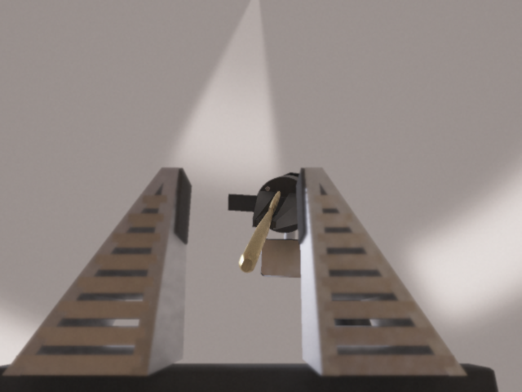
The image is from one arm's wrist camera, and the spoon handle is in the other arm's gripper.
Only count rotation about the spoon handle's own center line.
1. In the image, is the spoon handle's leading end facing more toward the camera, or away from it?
toward
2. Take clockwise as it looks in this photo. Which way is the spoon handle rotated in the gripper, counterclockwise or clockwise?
clockwise
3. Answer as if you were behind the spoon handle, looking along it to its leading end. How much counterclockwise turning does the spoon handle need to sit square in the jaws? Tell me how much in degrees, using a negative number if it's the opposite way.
-20
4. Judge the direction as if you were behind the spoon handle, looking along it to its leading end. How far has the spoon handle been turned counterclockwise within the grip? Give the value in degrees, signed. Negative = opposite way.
20
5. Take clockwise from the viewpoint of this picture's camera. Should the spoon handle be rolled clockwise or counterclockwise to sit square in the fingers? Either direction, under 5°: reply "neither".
counterclockwise
